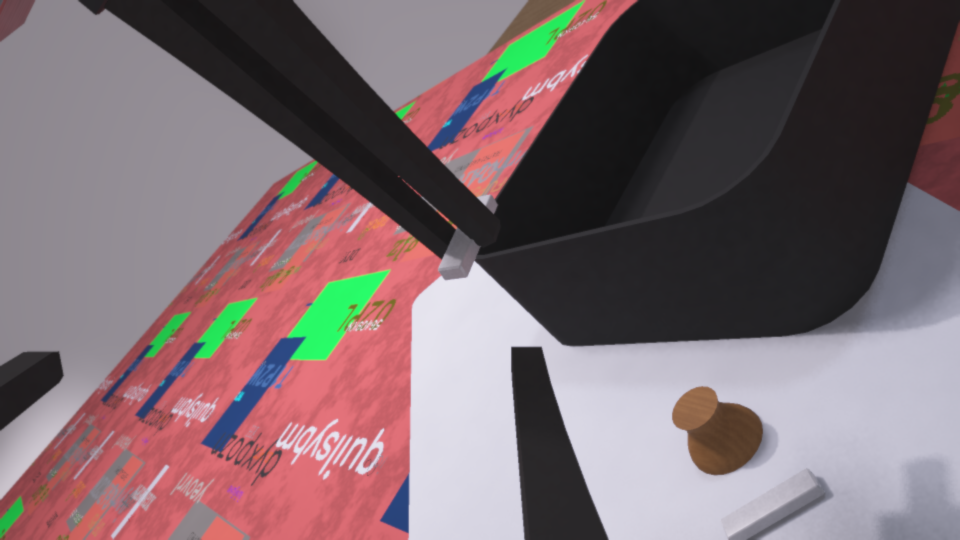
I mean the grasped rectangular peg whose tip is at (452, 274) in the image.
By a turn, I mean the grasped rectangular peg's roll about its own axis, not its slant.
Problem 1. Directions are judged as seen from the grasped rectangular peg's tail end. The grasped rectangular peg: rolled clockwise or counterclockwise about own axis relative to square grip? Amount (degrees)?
Counterclockwise, 18°
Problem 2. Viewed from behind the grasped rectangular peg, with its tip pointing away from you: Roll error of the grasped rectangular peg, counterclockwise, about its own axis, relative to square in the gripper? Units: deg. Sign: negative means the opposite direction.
18
